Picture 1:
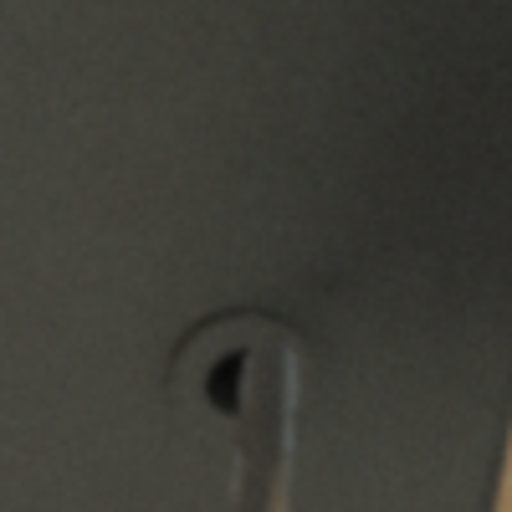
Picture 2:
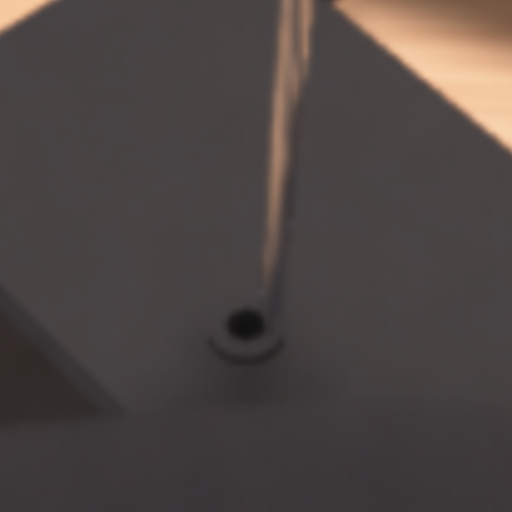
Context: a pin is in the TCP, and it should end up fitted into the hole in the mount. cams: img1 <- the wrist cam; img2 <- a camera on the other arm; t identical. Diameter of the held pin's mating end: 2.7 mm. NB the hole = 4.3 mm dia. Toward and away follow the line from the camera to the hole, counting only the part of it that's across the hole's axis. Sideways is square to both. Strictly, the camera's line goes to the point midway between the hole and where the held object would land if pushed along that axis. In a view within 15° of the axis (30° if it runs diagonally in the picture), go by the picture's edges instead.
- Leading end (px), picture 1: (273, 333)
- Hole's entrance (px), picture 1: (241, 382)
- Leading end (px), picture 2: (269, 333)
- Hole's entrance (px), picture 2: (246, 324)
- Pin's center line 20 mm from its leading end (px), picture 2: (281, 183)
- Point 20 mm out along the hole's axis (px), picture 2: (242, 210)
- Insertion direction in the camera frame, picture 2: [-0.04, 0.54, 0.84]
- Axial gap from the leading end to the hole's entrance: 3.5 mm
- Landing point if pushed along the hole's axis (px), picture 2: (269, 351)
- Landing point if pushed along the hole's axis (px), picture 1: (261, 313)
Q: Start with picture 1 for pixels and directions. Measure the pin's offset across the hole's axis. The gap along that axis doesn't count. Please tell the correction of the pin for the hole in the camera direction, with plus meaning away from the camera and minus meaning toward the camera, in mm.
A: +3.2 mm
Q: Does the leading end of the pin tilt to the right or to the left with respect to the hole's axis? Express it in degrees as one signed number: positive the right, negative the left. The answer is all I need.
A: 14
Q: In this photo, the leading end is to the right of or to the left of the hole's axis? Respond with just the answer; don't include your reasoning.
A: Right
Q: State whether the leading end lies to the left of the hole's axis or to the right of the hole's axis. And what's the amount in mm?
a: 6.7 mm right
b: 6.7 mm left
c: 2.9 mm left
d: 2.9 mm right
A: d
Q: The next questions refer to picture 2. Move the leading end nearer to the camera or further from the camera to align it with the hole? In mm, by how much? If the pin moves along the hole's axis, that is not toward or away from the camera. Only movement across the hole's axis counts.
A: 3.6 mm further
